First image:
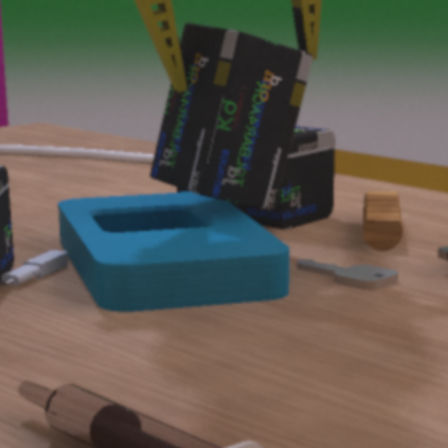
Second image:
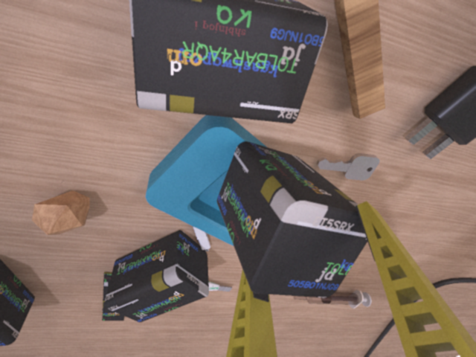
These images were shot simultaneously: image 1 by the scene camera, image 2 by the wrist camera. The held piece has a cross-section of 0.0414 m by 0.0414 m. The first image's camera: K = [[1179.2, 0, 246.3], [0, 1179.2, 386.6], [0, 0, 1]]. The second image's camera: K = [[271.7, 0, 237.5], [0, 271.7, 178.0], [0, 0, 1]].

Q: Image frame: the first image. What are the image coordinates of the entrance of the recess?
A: (149, 217)
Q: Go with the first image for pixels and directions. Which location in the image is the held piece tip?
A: (211, 193)
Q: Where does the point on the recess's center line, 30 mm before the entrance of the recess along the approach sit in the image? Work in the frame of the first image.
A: (147, 143)
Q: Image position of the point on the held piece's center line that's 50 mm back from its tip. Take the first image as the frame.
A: (240, 73)
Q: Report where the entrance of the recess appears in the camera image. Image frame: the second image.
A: (232, 204)
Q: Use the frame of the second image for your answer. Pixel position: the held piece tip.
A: (258, 181)
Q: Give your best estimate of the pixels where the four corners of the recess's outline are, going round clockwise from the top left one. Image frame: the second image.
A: (186, 208), (231, 168), (277, 200), (233, 233)
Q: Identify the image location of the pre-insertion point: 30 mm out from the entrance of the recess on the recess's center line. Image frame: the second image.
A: (238, 242)
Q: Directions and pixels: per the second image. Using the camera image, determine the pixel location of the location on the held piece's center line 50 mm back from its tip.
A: (298, 234)
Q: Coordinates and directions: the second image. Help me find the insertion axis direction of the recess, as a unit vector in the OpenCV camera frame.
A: [-0.12, -0.65, 0.75]
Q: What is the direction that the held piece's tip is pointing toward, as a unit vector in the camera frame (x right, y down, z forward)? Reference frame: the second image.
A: [-0.26, -0.43, 0.86]
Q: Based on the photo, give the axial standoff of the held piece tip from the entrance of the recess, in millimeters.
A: 7.0 mm
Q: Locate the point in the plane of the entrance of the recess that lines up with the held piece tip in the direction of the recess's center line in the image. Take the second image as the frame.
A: (256, 173)
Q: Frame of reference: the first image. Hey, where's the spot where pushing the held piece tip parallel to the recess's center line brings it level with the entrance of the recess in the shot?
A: (211, 210)
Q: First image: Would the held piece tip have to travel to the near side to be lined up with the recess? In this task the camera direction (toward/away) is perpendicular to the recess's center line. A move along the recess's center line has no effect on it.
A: Yes
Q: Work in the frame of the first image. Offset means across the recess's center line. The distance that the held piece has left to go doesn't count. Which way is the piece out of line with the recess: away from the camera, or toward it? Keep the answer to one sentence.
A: It is out of line away from the camera.
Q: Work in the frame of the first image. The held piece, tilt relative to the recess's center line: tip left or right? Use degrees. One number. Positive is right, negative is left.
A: -15
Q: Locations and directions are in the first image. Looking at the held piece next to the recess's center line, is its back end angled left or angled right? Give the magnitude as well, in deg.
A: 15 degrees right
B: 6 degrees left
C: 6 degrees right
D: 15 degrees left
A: A
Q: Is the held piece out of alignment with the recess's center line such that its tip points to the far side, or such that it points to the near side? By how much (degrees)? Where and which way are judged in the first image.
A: Near side, 7 degrees
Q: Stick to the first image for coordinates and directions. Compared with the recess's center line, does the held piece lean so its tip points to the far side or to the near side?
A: Near side
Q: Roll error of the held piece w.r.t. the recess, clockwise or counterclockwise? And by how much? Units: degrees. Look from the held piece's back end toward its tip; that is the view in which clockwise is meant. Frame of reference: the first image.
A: Counterclockwise, 21 degrees
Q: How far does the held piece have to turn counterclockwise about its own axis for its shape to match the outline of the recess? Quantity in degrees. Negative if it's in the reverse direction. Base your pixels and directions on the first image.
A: -21
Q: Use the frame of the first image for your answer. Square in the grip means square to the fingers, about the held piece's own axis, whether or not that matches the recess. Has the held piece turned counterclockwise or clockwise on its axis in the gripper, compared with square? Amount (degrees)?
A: Counterclockwise, 22 degrees
